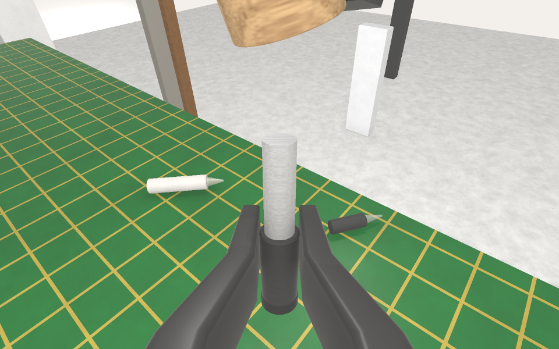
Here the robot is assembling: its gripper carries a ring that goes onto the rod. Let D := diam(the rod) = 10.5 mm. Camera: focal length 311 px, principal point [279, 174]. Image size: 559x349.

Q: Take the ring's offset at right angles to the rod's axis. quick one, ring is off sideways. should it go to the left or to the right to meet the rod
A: to the left
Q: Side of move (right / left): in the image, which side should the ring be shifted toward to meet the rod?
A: Left
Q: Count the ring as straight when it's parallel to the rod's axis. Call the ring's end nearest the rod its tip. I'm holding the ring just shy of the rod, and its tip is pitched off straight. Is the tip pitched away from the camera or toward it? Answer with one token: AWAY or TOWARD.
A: AWAY
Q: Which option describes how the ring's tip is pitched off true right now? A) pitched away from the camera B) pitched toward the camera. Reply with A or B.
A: A
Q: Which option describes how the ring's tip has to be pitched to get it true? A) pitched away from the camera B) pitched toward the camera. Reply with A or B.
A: B
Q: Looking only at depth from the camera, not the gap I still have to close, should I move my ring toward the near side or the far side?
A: Toward the far side.
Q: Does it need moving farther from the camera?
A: Yes.
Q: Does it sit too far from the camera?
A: No.
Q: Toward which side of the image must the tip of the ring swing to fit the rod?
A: Left
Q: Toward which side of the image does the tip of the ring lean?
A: Right
